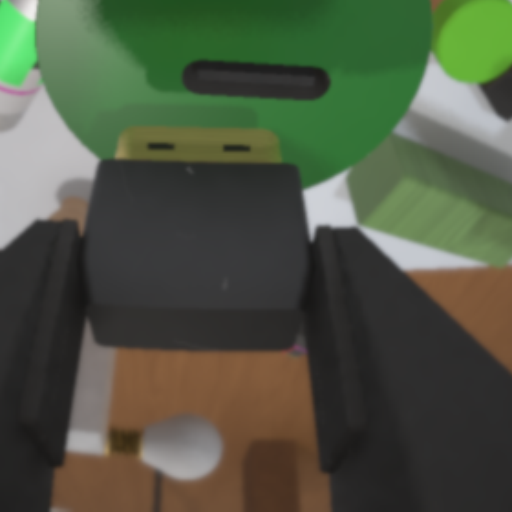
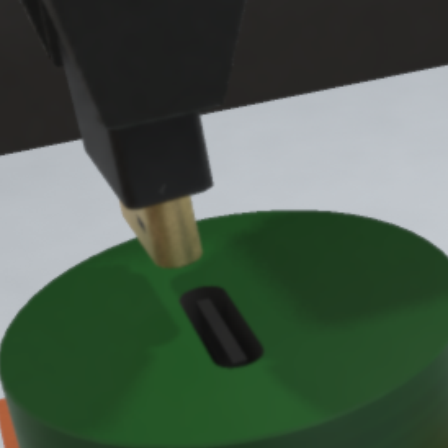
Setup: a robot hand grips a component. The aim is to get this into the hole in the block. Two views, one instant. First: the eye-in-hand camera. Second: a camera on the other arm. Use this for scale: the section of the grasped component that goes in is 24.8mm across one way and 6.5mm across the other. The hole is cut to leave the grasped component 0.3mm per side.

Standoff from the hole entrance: 11.7 mm

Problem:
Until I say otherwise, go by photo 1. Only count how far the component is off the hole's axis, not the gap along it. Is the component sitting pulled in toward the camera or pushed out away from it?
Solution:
Pushed out away from the camera, 3.1 mm.

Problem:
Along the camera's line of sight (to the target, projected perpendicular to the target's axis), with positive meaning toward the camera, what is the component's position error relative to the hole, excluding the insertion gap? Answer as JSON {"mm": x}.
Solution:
{"mm": -3.1}
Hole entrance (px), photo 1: (257, 80)

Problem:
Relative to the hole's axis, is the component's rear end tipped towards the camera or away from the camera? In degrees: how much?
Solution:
Away, 1°
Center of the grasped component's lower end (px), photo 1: (199, 142)
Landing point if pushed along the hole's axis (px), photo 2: (174, 304)
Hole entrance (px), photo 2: (219, 324)
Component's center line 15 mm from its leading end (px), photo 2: (139, 136)

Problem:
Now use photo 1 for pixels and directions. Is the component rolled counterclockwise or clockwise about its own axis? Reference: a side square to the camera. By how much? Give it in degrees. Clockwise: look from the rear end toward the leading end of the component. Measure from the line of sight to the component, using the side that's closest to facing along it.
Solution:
0°

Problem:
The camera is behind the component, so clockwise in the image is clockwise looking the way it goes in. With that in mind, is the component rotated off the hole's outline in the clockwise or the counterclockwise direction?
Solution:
It's rotated off in the counterclockwise direction.

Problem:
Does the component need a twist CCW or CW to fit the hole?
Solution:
It needs a 2° twist CW.
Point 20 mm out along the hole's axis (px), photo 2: (197, 196)
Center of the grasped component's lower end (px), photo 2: (160, 233)
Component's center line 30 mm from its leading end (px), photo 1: (194, 309)

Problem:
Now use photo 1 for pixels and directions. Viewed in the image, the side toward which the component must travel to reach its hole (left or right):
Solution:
Right

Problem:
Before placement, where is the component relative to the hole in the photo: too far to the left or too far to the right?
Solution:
It's too far to the left.
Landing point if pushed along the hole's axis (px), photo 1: (200, 98)

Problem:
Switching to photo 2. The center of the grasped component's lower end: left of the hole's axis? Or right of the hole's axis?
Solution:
Left

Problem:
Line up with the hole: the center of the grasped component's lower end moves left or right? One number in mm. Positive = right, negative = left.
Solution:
+5.8
